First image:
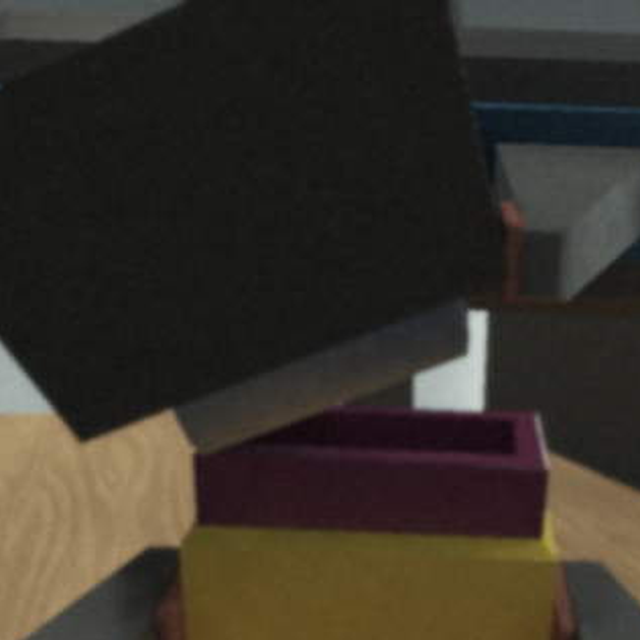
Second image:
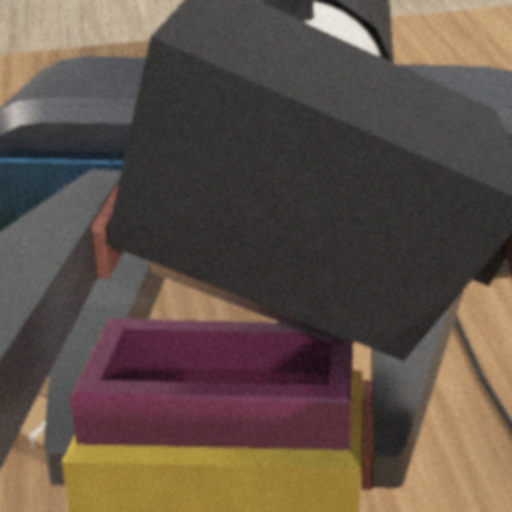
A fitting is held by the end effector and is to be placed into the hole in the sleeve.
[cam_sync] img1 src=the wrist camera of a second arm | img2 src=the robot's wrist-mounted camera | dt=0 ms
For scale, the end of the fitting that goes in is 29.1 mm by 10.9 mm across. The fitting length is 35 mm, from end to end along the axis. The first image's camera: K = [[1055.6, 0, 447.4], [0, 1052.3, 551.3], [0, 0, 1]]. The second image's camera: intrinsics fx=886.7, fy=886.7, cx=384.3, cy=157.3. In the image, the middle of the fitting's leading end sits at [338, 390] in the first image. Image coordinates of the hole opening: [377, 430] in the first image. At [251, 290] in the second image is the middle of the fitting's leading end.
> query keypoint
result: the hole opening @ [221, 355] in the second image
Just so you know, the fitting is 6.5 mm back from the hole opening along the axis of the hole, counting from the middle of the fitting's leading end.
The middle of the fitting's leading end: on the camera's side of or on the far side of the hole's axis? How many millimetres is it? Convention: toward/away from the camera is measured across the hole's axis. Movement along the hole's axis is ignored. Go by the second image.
far side, 6 mm
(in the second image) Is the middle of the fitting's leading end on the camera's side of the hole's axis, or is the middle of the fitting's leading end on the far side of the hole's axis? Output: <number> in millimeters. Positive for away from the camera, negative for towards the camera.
6
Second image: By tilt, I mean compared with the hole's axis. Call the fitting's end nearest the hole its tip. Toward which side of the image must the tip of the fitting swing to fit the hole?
Right
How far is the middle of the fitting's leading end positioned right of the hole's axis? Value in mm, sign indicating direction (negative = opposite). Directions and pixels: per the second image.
4
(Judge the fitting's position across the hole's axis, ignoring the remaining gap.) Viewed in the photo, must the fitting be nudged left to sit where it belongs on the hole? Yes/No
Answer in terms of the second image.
Yes
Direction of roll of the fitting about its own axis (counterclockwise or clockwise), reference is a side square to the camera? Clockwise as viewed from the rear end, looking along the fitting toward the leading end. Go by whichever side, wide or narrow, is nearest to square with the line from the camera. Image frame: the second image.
counterclockwise
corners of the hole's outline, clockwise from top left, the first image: [247, 407], [513, 419], [519, 455], [226, 443]
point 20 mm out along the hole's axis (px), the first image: [379, 242]
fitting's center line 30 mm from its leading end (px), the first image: [202, 86]
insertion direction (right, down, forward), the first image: [-0.04, 0.90, 0.43]
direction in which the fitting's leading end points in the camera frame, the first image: [0.36, 0.84, 0.41]
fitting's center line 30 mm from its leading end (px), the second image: [338, 110]
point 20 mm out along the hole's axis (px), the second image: [216, 227]
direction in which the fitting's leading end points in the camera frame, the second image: [-0.43, 0.84, 0.34]
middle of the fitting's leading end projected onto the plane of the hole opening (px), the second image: [252, 328]
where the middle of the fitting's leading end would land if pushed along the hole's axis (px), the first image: [339, 450]
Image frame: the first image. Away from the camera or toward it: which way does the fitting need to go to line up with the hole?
away
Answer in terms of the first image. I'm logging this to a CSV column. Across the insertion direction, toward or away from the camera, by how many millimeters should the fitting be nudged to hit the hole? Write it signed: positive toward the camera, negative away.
-6
